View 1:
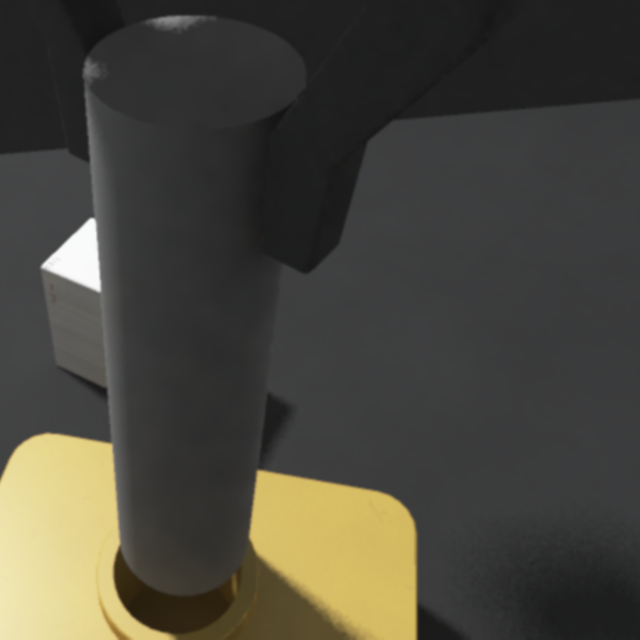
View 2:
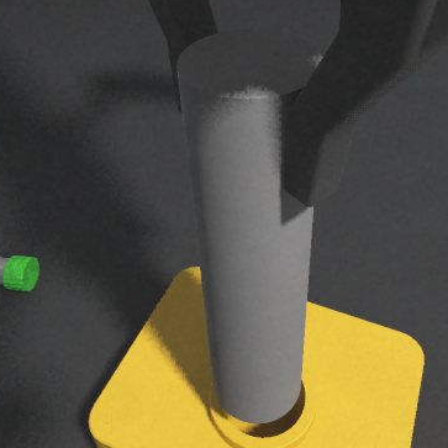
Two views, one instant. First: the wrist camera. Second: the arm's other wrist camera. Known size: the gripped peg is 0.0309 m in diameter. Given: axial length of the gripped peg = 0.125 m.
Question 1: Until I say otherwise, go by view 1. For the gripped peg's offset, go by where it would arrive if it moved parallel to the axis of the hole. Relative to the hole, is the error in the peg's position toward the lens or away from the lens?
Away from the lens

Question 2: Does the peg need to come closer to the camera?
Yes.

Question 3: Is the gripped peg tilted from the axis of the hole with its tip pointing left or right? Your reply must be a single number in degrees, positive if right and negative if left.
-1

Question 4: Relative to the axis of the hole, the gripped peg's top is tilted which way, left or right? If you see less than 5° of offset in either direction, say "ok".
ok

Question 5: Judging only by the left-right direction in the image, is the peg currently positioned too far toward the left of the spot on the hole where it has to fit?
No

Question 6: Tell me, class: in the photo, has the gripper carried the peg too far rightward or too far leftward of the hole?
It has carried it too far rightward.

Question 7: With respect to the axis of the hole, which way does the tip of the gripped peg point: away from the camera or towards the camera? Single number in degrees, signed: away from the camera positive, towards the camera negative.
1
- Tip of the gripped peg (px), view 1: (184, 530)
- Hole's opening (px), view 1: (177, 567)
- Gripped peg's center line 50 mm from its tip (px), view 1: (187, 400)
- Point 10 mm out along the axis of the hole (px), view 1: (176, 546)
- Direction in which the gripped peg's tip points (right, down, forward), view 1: [-0.02, 0.77, 0.64]
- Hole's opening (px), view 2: (262, 393)
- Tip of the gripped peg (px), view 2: (257, 379)
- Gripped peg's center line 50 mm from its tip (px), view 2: (255, 288)
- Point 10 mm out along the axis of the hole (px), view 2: (263, 379)
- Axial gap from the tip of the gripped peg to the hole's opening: 13 mm
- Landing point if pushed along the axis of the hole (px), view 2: (257, 398)
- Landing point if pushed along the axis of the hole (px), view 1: (184, 558)
